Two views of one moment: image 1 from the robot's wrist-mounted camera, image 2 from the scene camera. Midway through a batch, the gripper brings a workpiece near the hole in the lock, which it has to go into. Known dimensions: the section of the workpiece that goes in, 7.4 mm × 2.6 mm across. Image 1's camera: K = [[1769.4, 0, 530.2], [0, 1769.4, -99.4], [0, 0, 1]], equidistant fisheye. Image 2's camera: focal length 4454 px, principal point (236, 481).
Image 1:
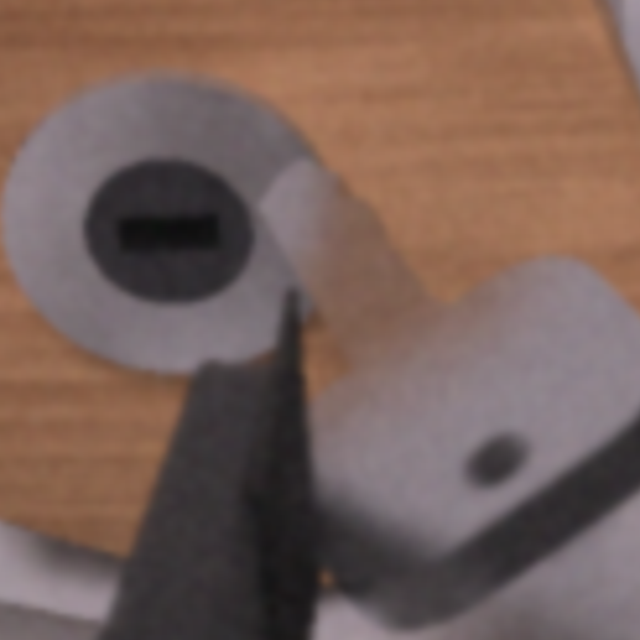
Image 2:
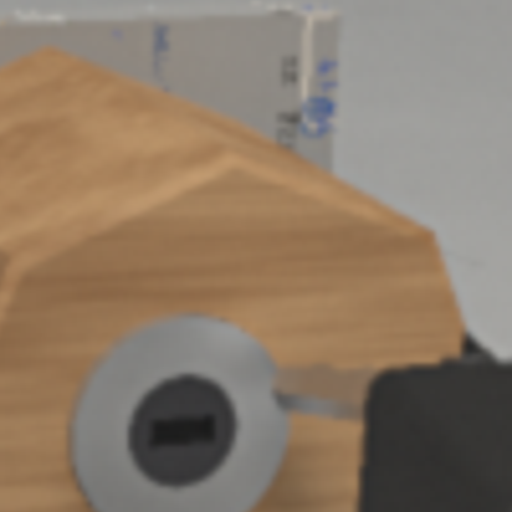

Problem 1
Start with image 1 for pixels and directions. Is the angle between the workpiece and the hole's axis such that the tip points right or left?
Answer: Left
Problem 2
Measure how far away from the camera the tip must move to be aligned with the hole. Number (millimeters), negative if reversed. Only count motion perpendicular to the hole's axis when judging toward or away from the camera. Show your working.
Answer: Image 1: tip at (300, 178), hole at (168, 233)
Image 2: tip at (283, 380), hole at (182, 431)
Let g be the gap along the axis, d the offset away from image 1's camera, and s the offset to the right in image 1
s ≈ 9.7 mm
In image 1 it looks -5.5 mm out along the axis: 0.52 g + 0.85 d - 0.06 s = -5.5
In image 2 it looks -11.3 mm across the axis (down is positive): 0.88 d - 0.48 s = -11.3
Solving: g = 2.9 mm, d = -7.6 mm
So: 7.6
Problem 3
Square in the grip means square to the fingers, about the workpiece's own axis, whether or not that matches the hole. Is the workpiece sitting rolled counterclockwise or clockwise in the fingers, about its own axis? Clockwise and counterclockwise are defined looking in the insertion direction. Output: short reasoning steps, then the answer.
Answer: Across its tip, its midline runs from (288, 187) to (313, 170)
Square in the fingers, that would run from (286, 180) to (315, 177)
So it's rolled about 30° counterclockwise
So: Counterclockwise
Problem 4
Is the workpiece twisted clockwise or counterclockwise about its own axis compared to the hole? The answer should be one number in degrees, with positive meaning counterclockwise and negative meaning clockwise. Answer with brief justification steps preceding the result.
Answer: Across its tip, its midline runs from (288, 187) to (313, 170)
Matched to the hole, that would run from (286, 180) to (315, 177)
So it's rolled about 28° counterclockwise
So: 28
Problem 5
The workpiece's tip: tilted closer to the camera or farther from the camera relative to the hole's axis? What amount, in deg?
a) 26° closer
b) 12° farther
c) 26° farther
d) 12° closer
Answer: b
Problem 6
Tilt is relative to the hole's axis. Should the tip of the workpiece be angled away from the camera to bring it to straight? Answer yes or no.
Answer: no
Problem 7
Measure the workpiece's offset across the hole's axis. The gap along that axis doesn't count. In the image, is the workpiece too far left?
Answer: No
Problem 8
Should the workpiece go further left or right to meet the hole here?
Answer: left
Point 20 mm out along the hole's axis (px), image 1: (147, 382)
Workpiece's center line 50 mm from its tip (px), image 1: (516, 488)
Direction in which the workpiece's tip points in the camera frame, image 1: [-0.33, -0.16, 0.93]
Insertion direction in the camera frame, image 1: [-0.11, -0.34, 0.93]
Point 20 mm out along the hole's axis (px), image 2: (252, 483)
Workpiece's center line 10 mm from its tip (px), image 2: (337, 388)
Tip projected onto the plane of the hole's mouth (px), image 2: (272, 373)
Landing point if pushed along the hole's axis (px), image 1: (301, 159)
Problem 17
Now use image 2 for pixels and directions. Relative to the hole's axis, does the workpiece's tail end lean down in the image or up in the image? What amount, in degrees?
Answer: Up, 9°
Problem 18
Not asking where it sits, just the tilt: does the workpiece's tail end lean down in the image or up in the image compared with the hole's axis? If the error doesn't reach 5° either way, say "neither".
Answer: Up
